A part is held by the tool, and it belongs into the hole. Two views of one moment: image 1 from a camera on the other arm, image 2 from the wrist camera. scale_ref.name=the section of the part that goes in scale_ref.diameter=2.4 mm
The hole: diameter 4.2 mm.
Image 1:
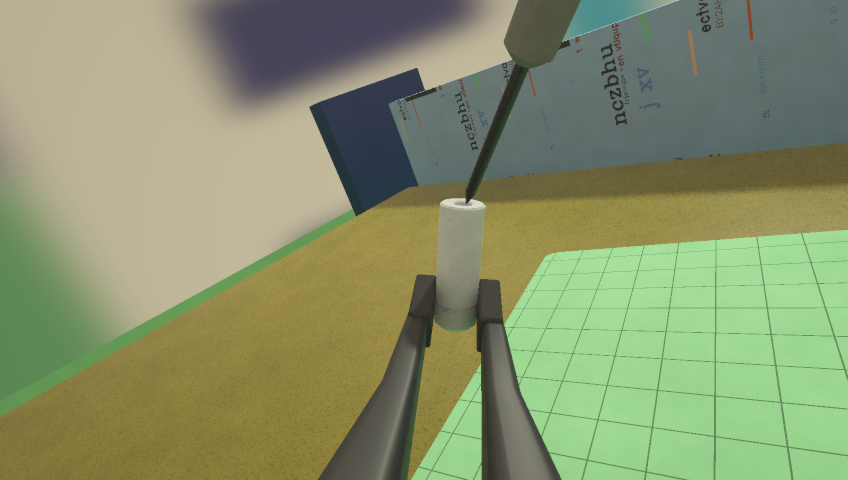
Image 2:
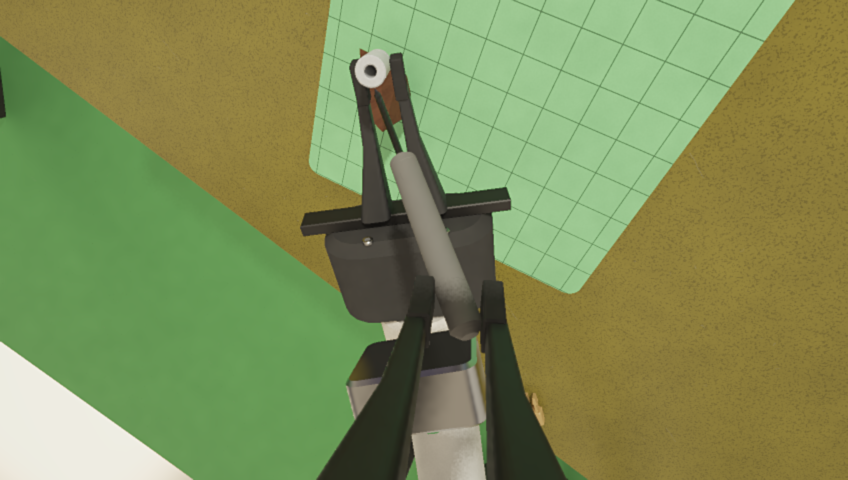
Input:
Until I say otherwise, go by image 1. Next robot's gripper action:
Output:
Tilt the part's rear end 13.1 degrees left and 31.4 degrees to the far side, pivoting on its tip. Move the part 1 mm left and 5 mm to the far side. Then push it straight in.
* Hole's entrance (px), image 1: (462, 203)
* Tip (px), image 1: (466, 203)
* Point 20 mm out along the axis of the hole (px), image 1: (469, 109)
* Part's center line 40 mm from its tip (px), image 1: (545, 9)
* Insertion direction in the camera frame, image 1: [-0.04, 0.95, 0.31]
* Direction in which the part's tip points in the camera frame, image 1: [-0.20, 0.62, 0.76]
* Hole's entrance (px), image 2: (370, 71)
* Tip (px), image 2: (375, 88)
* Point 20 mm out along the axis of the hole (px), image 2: (363, 79)
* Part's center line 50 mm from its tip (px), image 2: (418, 203)
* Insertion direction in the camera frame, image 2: [0.00, -0.45, 0.89]
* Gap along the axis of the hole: 1 mm
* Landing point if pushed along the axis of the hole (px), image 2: (375, 88)
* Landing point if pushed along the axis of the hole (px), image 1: (465, 209)
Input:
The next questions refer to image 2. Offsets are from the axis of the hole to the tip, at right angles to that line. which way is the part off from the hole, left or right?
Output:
right
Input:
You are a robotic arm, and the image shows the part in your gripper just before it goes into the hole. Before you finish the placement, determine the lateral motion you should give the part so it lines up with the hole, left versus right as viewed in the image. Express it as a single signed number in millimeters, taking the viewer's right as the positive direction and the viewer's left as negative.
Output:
-1 mm
